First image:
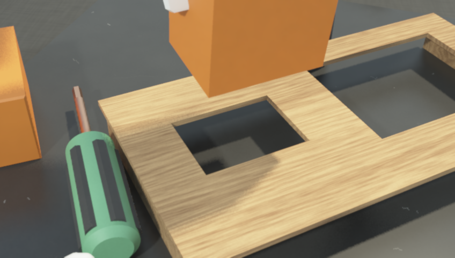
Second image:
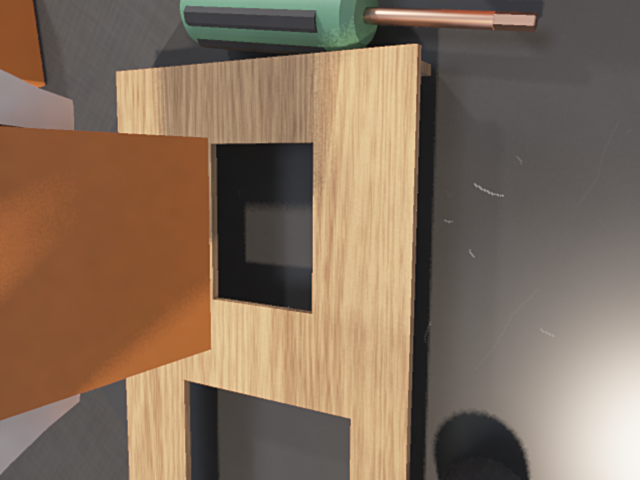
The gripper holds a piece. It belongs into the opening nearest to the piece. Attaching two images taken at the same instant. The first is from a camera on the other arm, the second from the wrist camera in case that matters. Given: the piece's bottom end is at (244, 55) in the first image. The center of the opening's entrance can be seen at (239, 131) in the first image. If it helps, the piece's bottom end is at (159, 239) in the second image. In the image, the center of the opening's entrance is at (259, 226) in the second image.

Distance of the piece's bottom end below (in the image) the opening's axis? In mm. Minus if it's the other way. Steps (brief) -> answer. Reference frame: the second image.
Leading end at (159, 239), opening at (259, 226)
Gap along the axis ≈ 39.8 mm
Pushed straight in, it lands at (254, 225)
Its miss has a component of 1.2 px up in the image
Scale that way ≈ 3.33 px/mm
Offset = 1.2 / 3.33 = 0.4 mm
Answer: -0.4

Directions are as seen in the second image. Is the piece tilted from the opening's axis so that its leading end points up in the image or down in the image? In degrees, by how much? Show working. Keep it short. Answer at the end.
Leading end at (159, 239)
30 mm back along its center line: (44, 253)
If it were straight, that would be at (53, 254)
The difference has a component of 2.7 px up in the image
At about 4.93 px/mm, that's 2.7 / 4.93 = 0.5 mm
Its rear end leans asin(0.5 / 30) = 1° that way, so its leading end points down in the image
Answer: 1° down

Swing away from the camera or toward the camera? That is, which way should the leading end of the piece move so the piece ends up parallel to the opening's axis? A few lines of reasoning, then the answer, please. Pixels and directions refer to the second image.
If it were straight, the piece would be seen about 44° from end-on
It's seen about 50° from end-on
Its rear end leans 50 - 44 = 6° away from the camera, so its leading end points toward the camera
Answer: away
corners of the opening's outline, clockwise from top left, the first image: (170, 123), (266, 95), (309, 140), (206, 175)
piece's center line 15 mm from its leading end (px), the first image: (248, 23)
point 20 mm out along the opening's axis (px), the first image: (240, 94)
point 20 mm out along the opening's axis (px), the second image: (217, 232)
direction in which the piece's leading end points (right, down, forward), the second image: [0.57, -0.10, 0.81]
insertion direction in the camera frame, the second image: [0.49, -0.10, 0.87]
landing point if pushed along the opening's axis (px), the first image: (241, 134)
